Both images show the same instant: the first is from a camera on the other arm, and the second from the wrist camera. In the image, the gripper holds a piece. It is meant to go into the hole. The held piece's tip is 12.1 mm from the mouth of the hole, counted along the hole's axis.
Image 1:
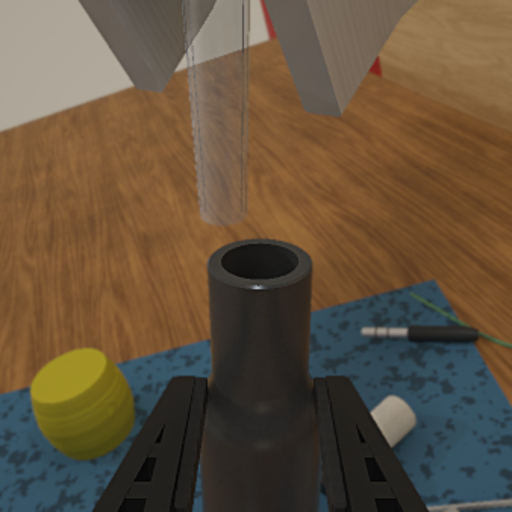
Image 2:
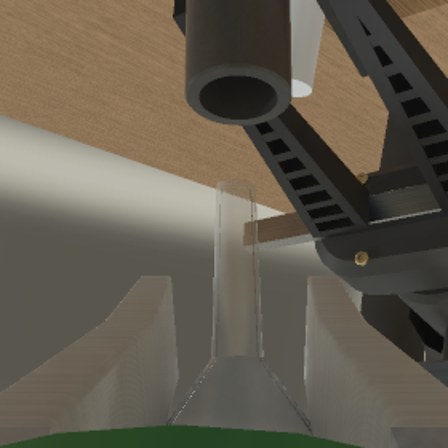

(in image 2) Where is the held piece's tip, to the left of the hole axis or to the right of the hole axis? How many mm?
0 mm

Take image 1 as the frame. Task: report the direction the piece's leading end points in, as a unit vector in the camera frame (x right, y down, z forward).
[0.01, 0.88, 0.47]

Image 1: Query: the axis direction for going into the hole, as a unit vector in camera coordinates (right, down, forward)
[0.00, 0.89, 0.45]

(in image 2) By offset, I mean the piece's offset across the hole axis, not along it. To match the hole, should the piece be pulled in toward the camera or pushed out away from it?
Pulled in

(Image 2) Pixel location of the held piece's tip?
(236, 186)

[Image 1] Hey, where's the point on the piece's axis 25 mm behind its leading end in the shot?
(217, 52)

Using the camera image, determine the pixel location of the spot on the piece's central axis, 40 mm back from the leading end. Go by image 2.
(237, 401)

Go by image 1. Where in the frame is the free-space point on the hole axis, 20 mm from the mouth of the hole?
(259, 151)

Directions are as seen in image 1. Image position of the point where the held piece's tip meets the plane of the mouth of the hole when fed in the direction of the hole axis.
(226, 282)

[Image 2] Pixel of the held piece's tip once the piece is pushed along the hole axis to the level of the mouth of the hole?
(236, 127)

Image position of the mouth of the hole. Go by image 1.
(259, 260)

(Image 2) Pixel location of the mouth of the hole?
(238, 99)

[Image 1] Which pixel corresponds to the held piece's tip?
(223, 215)

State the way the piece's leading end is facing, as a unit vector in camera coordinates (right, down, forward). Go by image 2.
[-0.01, -0.99, 0.15]

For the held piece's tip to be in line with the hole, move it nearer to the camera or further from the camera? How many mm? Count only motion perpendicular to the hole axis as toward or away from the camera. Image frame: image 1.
Further, 8 mm

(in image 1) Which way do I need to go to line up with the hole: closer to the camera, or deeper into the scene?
Deeper into the scene.
